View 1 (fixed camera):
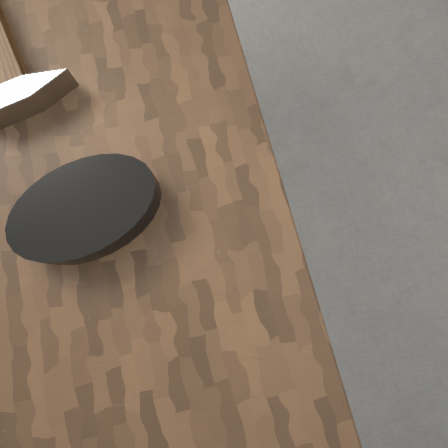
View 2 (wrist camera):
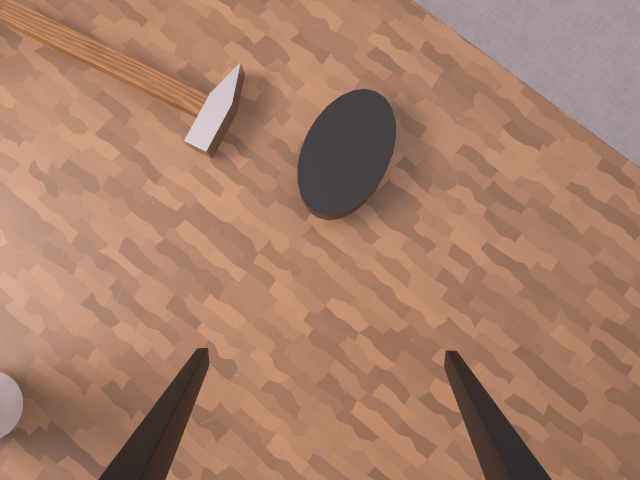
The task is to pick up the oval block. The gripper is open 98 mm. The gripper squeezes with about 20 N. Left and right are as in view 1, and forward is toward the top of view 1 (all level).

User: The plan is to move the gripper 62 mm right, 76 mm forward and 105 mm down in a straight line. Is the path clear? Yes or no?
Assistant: Yes
